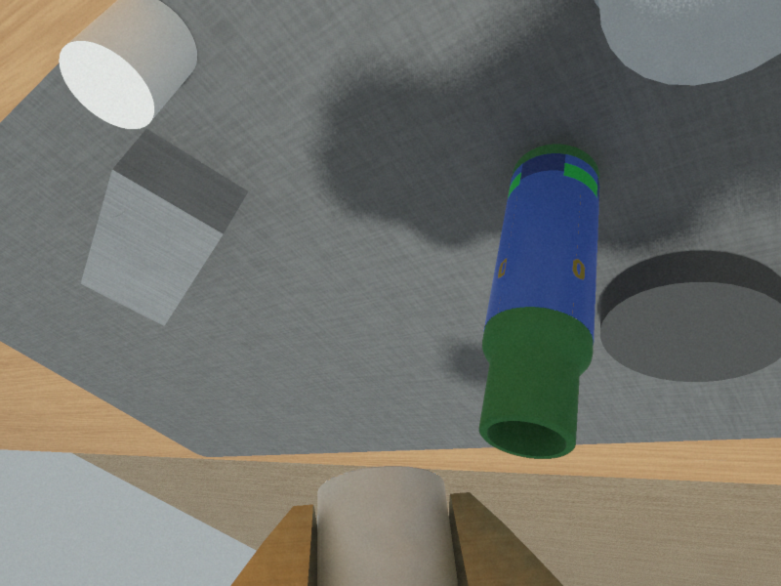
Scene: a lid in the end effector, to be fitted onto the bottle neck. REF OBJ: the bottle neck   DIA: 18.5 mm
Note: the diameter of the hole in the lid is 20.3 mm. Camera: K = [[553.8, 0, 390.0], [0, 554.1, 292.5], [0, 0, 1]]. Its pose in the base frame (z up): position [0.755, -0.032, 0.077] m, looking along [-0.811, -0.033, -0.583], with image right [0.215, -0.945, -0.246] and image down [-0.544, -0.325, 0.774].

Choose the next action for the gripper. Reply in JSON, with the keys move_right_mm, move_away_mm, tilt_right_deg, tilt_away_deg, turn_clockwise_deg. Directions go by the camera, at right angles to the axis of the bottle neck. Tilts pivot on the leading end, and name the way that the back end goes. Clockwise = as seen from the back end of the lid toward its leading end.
{"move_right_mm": 25.0, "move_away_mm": -0.9, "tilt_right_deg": -18, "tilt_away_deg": 0, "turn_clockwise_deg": 0}
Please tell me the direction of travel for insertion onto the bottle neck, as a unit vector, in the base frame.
[0.00, 0.00, -1.00]
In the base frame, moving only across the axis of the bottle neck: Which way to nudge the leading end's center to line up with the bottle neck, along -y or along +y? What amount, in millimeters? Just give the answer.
24.0 mm -y
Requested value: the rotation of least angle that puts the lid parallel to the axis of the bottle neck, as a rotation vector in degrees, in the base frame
[-18, -4, 0]
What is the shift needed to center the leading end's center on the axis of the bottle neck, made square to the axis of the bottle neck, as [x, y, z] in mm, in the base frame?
[7.1, -24.0, 0.0]
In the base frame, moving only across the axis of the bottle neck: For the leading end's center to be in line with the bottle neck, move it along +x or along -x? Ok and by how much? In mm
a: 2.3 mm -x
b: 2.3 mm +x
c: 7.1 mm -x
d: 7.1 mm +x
d
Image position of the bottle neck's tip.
(525, 439)
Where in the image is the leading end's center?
(381, 488)
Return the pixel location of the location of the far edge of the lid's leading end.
(383, 507)
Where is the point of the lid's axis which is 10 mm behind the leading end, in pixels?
(385, 545)
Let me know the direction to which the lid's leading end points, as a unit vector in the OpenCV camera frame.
[-0.07, -0.79, 0.61]
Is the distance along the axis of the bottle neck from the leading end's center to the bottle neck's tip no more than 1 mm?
no
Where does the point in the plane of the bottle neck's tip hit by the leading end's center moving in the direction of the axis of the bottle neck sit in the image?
(400, 413)
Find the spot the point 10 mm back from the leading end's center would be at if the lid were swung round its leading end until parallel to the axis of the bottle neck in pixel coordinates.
(366, 543)
